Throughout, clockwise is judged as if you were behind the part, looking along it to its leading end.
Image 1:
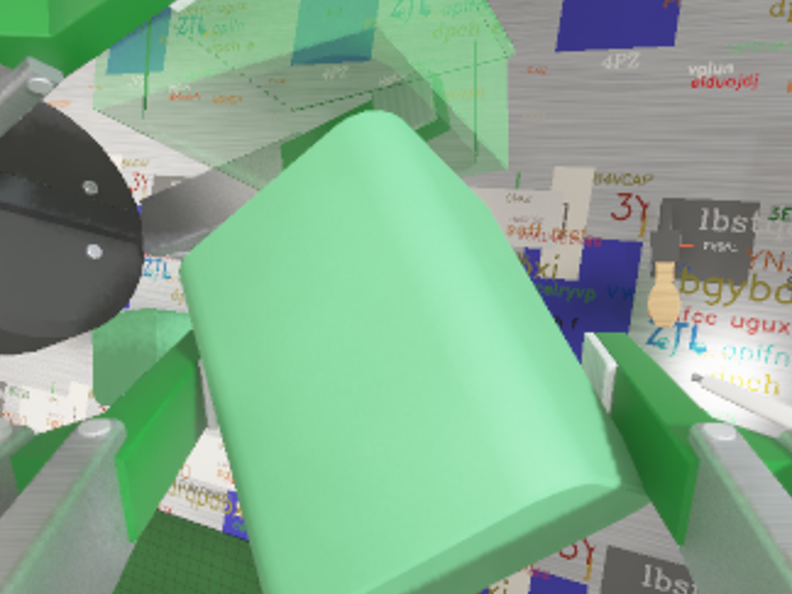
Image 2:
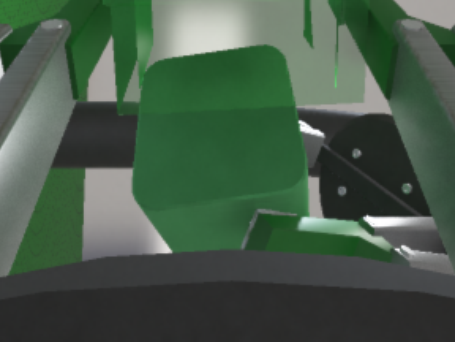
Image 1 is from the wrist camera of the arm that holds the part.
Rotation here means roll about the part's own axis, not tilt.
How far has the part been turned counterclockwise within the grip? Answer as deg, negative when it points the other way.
33
